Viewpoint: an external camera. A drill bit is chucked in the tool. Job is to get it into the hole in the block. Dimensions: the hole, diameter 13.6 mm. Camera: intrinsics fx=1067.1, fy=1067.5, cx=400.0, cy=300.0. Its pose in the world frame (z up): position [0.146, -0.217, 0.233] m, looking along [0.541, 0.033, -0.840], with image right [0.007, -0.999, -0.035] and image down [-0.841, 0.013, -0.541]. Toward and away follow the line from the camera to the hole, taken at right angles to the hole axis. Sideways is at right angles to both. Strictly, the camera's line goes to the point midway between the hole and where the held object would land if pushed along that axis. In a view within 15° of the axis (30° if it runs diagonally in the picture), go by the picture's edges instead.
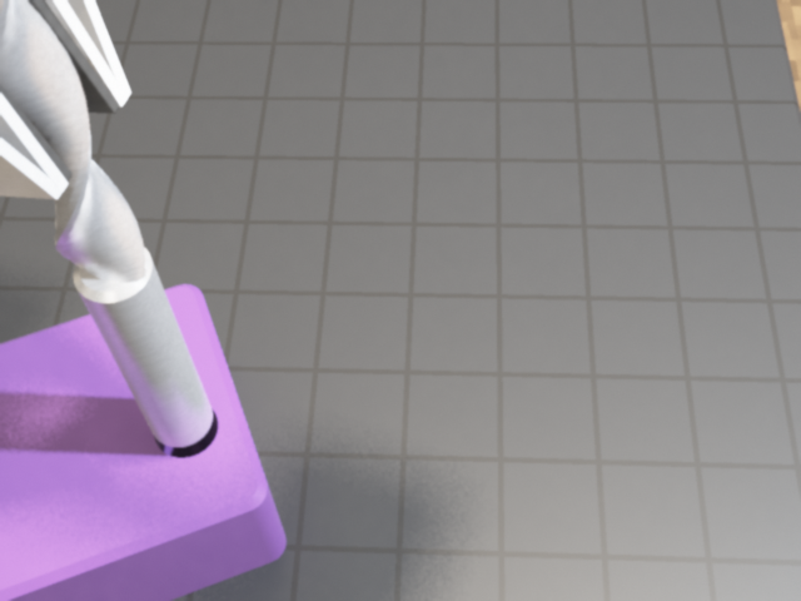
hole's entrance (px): (186, 428)
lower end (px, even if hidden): (182, 421)
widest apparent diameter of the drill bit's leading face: 51 px
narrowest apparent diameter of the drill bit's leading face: 43 px
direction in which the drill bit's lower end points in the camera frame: [0.03, 0.54, 0.84]
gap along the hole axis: 3.2 mm
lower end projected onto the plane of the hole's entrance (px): (186, 428)
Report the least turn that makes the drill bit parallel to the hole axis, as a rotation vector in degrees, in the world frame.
[0, 0, 0]
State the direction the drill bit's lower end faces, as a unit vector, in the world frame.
[0.00, 0.00, -1.00]
